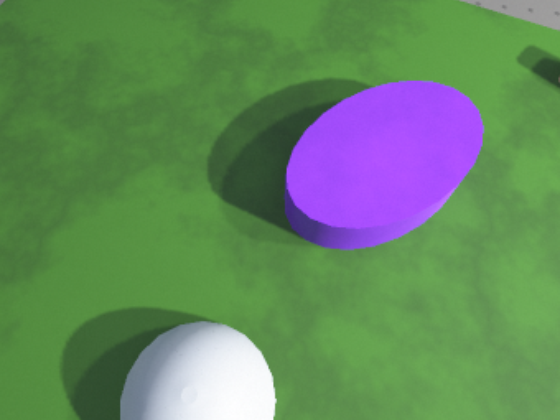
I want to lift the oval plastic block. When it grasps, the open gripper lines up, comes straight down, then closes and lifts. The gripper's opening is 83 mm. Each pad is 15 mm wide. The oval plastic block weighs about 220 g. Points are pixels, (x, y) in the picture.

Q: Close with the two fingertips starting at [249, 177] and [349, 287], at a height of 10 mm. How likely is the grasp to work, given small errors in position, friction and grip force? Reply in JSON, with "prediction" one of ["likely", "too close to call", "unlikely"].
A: {"prediction": "unlikely"}
